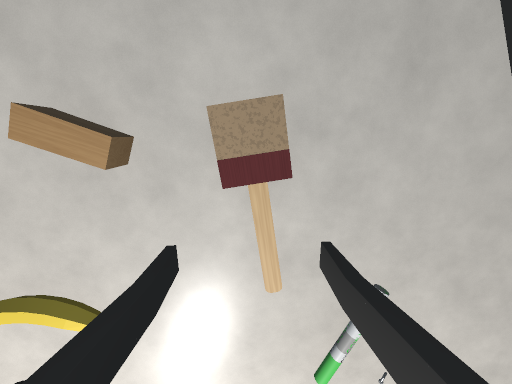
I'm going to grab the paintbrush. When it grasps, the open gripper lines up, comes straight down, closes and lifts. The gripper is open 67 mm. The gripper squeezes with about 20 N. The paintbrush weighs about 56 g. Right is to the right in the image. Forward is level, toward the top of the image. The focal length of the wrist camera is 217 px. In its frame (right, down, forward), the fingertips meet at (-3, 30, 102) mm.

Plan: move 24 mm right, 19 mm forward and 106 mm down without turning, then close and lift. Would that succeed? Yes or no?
No

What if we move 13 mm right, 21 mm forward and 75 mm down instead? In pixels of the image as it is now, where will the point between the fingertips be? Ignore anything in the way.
(265, 179)

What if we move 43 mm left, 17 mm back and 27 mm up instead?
(131, 339)
